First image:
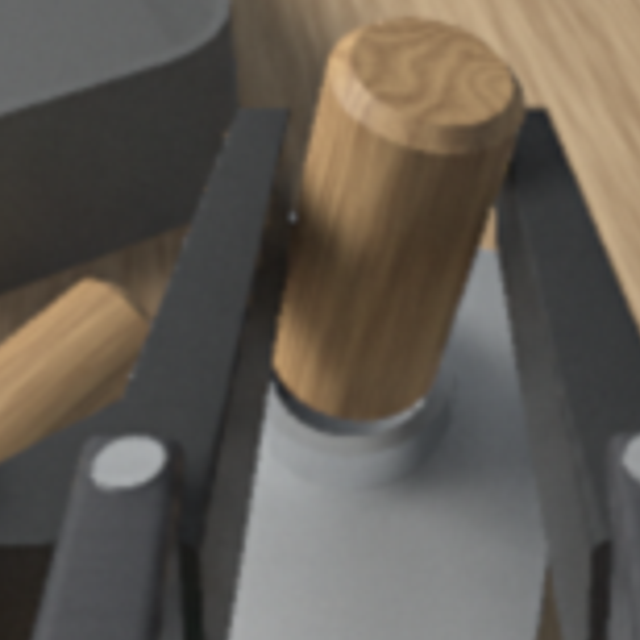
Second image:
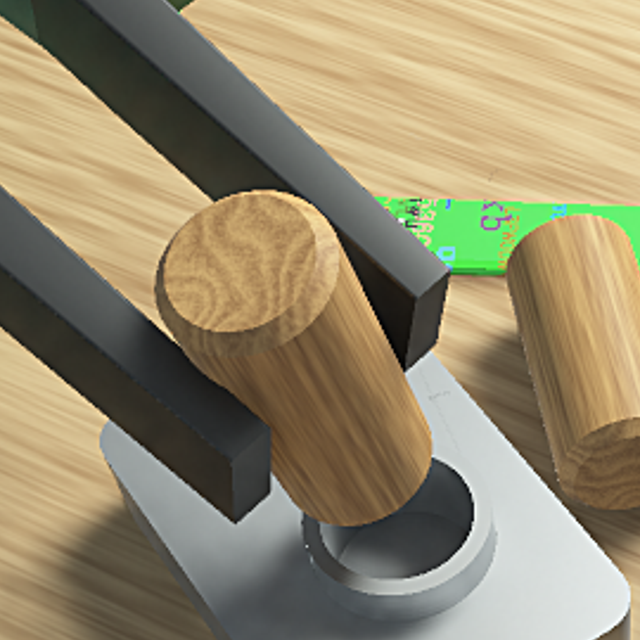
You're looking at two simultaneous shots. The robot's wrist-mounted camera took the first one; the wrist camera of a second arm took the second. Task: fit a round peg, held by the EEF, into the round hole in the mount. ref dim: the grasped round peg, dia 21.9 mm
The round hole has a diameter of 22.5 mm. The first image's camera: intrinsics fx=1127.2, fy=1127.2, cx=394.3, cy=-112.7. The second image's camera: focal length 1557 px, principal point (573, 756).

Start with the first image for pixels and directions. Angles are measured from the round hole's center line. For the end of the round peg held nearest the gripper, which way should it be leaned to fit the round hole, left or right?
left

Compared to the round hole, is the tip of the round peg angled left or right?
Left.

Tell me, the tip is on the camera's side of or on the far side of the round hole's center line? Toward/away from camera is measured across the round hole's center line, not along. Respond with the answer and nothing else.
Camera's side

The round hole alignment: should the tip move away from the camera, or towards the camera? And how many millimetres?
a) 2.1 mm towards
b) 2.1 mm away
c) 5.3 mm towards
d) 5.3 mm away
d

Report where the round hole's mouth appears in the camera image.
(352, 361)

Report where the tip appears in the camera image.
(352, 353)

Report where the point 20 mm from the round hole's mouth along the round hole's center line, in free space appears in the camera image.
(349, 256)

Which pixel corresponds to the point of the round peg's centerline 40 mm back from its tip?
(418, 115)

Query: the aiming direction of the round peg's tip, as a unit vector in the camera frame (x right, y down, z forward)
[-0.20, 0.86, 0.48]

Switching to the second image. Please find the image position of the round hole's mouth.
(396, 514)

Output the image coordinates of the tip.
(360, 461)

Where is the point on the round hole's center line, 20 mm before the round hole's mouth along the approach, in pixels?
(376, 425)

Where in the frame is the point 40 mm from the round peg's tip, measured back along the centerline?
(260, 296)

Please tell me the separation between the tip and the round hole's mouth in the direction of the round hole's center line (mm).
8.4 mm

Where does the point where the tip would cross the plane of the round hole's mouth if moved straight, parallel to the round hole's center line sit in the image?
(369, 497)

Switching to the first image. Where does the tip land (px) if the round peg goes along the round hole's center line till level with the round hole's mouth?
(353, 396)

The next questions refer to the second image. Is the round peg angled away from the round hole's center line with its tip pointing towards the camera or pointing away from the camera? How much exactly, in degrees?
Away, 7°

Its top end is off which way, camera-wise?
Toward the camera.

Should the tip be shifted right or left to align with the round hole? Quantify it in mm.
Right, 3.3 mm

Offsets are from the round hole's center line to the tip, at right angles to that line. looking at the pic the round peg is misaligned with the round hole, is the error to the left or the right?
to the left
